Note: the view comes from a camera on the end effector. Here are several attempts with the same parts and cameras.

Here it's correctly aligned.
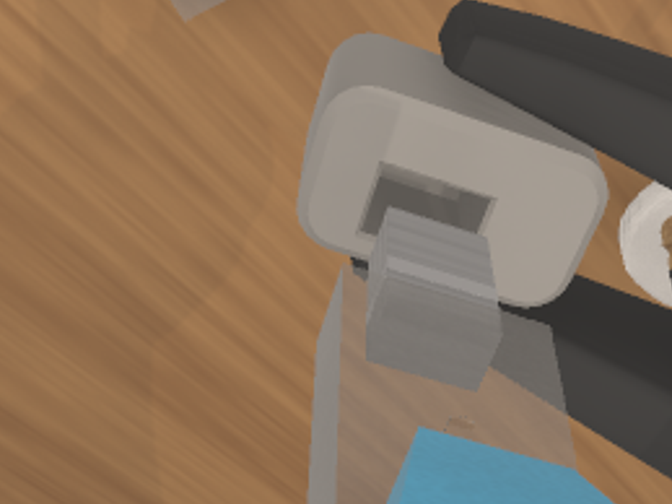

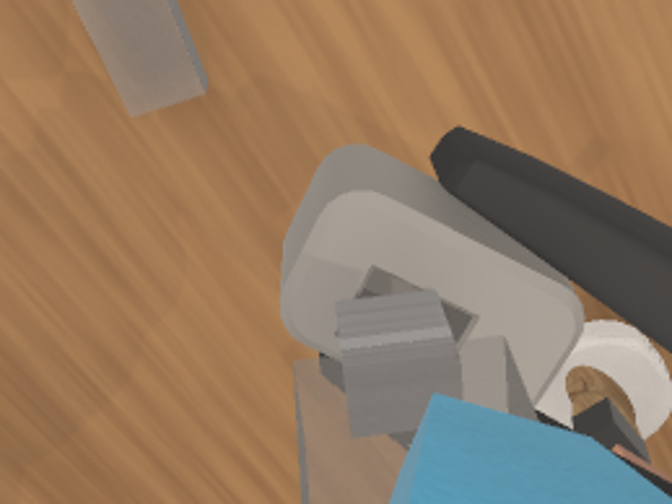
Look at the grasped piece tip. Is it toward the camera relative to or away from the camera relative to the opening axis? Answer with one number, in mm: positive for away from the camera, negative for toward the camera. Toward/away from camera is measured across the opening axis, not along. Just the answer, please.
-1.7
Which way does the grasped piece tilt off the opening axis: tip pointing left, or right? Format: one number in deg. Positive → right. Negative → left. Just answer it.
-2

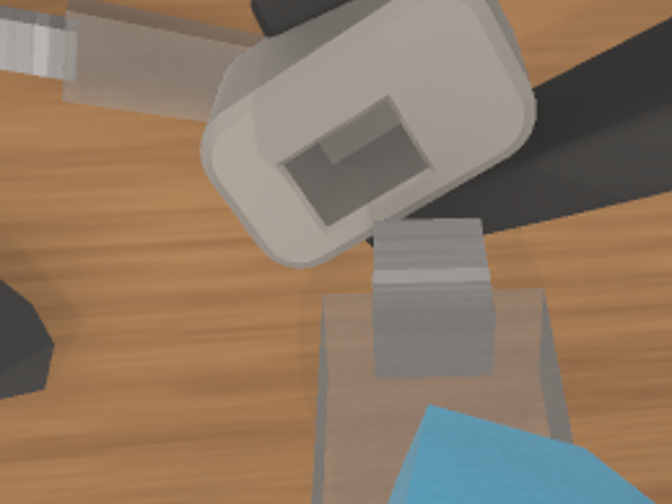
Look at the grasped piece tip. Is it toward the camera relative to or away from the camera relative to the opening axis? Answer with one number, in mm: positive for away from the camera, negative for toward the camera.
9.4
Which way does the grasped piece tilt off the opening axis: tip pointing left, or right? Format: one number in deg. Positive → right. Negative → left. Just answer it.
0

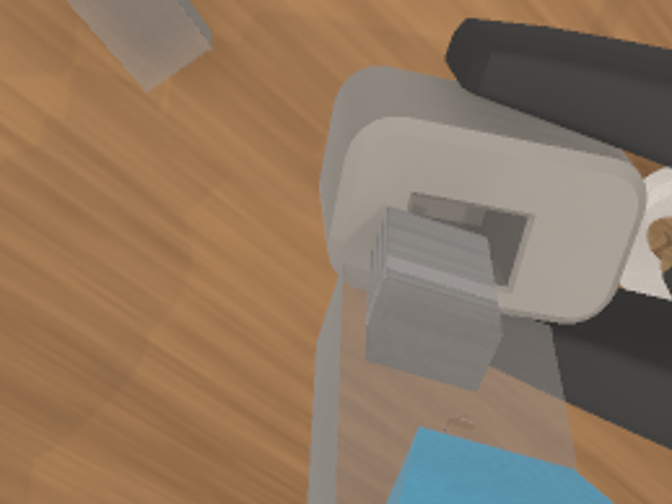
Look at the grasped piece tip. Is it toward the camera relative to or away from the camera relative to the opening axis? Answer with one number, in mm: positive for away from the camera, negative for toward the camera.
-1.7
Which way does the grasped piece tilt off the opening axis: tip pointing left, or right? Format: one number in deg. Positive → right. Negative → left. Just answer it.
6
